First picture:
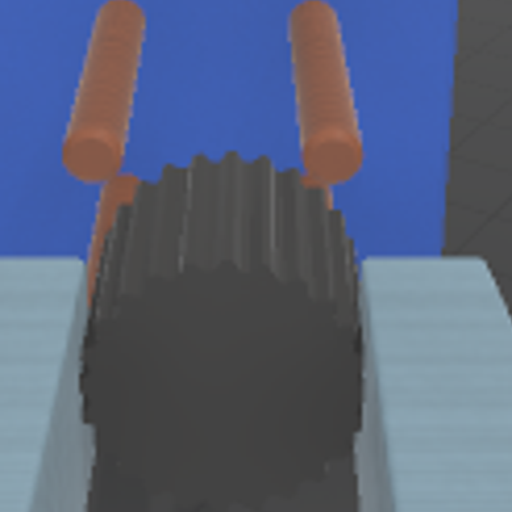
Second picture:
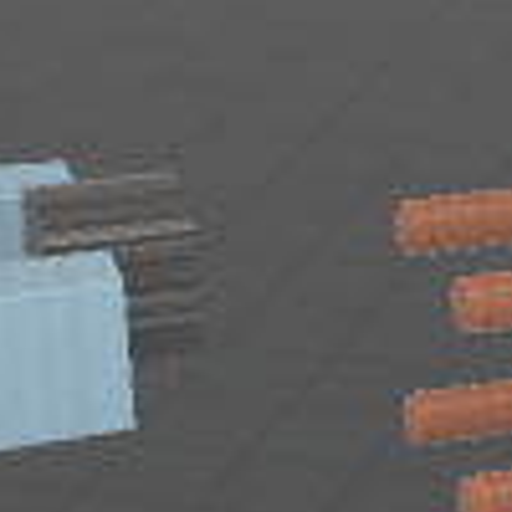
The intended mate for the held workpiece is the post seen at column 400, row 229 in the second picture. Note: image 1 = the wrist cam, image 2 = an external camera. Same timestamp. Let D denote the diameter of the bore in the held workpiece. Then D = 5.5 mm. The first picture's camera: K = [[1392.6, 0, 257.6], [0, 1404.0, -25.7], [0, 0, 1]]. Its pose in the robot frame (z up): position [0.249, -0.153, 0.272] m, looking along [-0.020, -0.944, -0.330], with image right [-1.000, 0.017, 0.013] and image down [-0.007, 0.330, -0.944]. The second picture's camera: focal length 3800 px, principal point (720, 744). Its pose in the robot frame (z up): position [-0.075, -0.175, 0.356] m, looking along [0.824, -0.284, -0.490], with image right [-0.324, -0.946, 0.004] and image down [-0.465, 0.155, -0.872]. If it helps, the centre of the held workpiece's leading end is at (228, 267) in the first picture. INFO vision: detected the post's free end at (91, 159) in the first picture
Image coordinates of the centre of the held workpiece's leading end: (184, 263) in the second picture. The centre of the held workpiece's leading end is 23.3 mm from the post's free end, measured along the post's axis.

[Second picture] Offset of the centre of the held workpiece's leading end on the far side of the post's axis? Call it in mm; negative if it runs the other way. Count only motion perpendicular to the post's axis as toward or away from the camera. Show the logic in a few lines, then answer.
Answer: The second picture: leading end at (184, 263), post at (400, 229)
The first picture: leading end at (228, 267), post at (91, 159)
Let g be the gap along the axis, d the offset away from the second picture's camera, and s the offset downward in the second picture
s ≈ 0.8 mm
In the second picture it looks 20.0 mm out along the axis: 0.97 g + 0.22 d = 20.0
In the first picture it looks 10.4 mm across the axis (right is positive): -0.83 d + 0.57 s = 10.4
Solving: g = 23.3 mm, d = -12.0 mm
Answer: -12.0

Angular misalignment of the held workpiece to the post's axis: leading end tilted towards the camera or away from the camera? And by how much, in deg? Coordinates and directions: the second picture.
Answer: Towards, 1 deg

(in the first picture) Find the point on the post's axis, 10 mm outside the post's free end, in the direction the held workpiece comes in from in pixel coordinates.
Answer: (79, 218)

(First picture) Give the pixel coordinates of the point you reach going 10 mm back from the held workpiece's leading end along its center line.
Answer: (225, 355)

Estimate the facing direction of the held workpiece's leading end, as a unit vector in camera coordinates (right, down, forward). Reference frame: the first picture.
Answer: [0.00, -0.33, 0.94]

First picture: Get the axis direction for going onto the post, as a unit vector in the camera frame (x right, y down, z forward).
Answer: [-0.02, -0.33, 0.94]

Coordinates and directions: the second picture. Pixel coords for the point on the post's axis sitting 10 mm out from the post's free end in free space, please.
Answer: (299, 241)

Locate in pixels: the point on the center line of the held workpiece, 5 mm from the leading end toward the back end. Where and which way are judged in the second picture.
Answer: (130, 270)

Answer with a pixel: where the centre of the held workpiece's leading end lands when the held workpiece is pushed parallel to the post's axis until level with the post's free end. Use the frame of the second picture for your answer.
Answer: (430, 234)

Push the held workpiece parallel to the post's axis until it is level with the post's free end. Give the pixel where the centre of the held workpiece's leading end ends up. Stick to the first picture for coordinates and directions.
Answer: (229, 118)

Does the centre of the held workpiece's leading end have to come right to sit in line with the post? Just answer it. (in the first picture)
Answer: No

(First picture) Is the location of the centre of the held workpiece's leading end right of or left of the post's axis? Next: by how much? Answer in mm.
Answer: Right, 11.0 mm
